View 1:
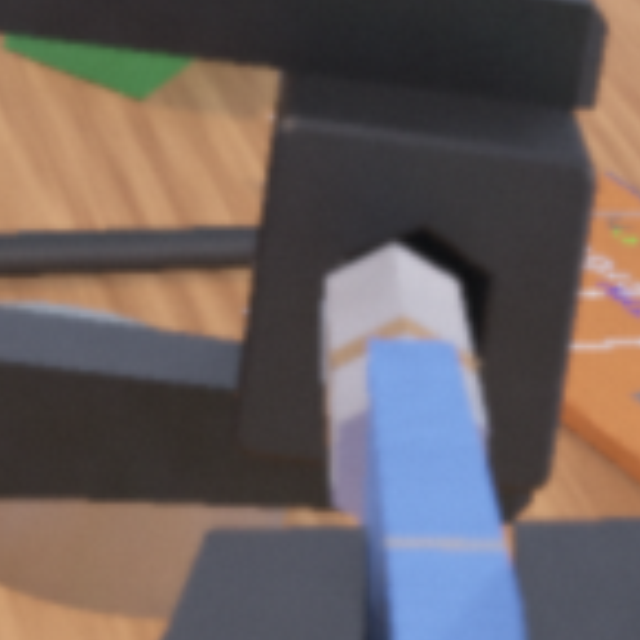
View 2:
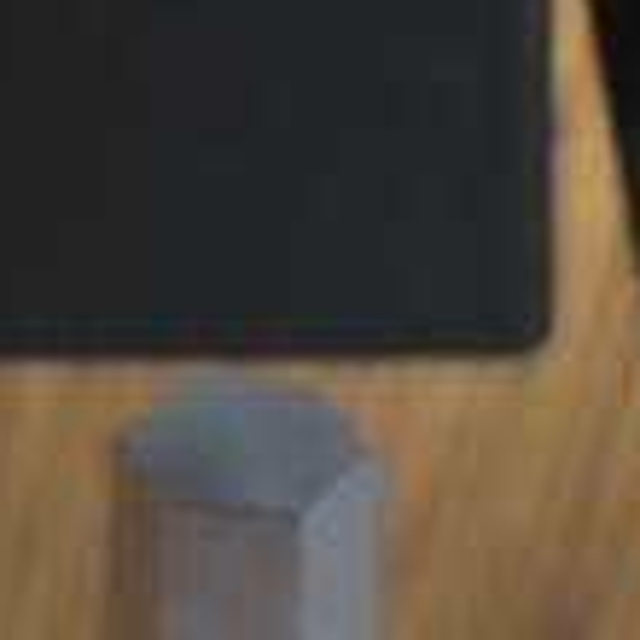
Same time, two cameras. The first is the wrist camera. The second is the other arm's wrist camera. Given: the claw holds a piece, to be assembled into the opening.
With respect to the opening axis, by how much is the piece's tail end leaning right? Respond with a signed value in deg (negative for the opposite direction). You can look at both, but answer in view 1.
2
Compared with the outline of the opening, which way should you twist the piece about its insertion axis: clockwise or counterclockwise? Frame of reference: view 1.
Twist it clockwise.
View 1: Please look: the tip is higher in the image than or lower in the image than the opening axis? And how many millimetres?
higher, 1.2 mm
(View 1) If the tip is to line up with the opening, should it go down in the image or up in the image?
down
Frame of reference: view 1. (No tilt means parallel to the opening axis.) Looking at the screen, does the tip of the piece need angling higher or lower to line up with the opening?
Lower
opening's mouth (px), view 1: (412, 310)
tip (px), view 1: (389, 313)
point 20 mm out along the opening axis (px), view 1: (422, 446)
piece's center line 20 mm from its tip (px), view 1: (412, 482)
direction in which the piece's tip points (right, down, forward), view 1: [-0.03, -0.25, 0.97]
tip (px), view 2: (244, 439)
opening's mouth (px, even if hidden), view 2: (196, 209)
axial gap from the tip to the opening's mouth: 5.1 mm
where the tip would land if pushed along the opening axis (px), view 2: (241, 235)
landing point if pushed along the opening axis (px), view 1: (388, 284)
